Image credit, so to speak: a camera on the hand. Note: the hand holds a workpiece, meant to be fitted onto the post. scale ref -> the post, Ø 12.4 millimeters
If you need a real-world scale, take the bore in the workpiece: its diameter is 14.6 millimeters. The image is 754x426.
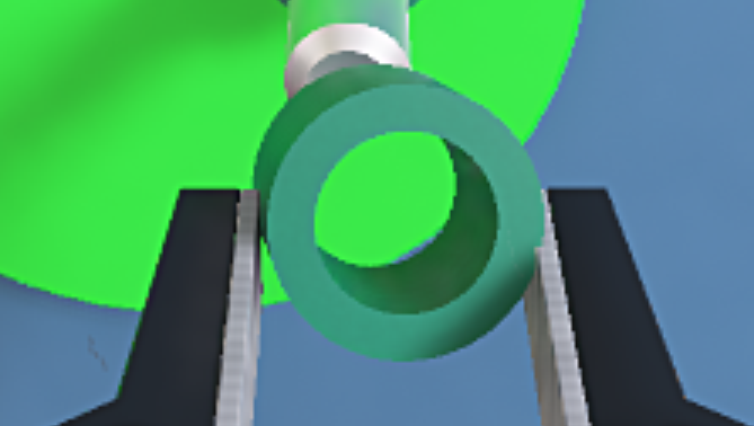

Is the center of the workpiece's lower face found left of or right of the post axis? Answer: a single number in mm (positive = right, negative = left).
2

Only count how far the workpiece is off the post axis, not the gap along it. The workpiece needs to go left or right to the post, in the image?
Left

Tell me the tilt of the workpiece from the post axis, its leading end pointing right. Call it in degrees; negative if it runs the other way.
-6

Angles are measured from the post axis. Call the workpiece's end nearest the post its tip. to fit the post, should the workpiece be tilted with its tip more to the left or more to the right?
right

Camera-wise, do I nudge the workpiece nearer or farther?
nearer

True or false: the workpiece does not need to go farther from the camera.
True

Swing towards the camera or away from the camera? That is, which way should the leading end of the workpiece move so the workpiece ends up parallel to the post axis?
towards
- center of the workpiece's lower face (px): [374, 185]
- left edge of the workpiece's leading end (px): [251, 188]
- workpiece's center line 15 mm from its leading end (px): [396, 210]
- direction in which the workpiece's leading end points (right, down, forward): [-0.11, -0.07, 0.99]
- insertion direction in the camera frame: [0.00, -0.42, 0.91]
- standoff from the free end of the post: 14 mm
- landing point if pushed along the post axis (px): [373, 116]
